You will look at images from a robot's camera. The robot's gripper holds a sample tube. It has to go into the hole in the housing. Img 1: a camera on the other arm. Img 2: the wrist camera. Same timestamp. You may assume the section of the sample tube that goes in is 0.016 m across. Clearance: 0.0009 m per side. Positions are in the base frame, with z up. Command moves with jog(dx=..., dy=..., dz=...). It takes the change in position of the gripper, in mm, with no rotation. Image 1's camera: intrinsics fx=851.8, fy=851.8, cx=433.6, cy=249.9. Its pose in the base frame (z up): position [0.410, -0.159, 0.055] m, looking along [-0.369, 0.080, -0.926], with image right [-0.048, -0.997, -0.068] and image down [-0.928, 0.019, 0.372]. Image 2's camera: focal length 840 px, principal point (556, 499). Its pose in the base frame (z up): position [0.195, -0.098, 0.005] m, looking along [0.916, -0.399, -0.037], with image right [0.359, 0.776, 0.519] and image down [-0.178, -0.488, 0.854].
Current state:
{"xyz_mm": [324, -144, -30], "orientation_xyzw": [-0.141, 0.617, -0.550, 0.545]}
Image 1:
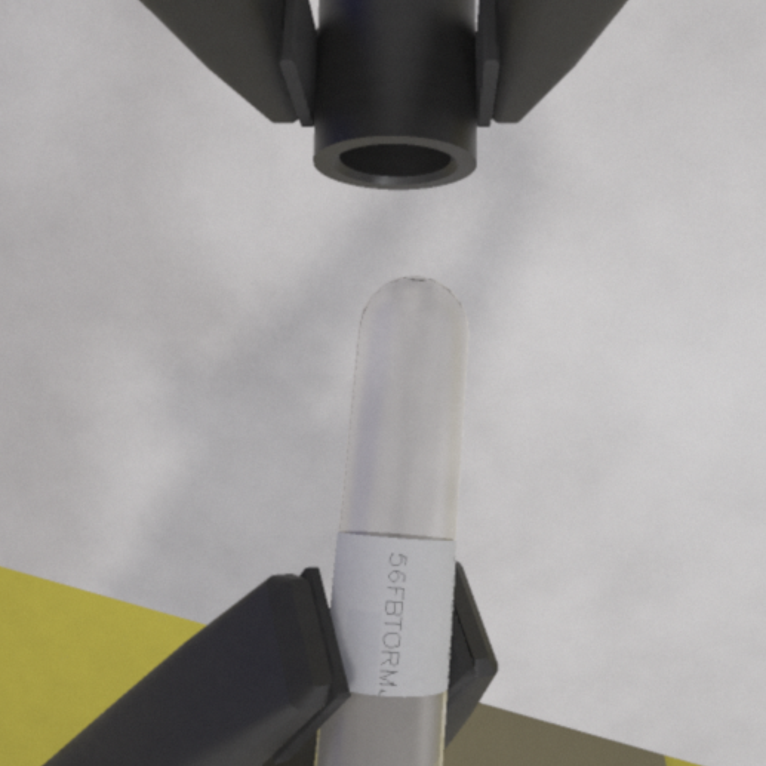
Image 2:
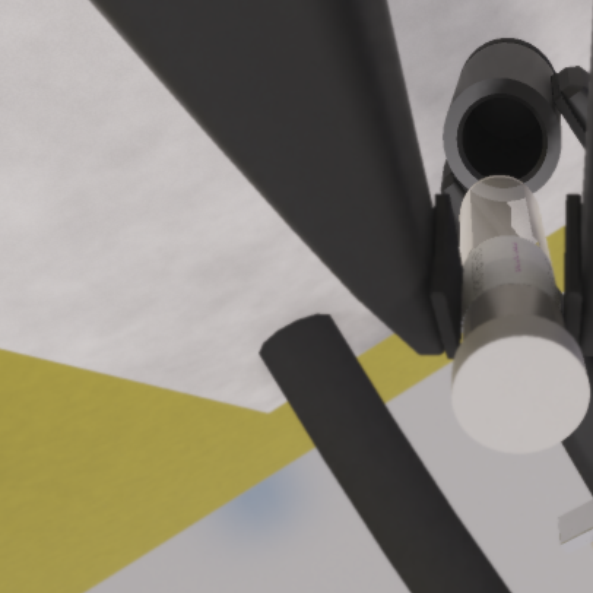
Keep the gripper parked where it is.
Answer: jog(dx=0, dy=0, dz=0)
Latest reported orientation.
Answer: [-0.141, 0.617, -0.550, 0.545]
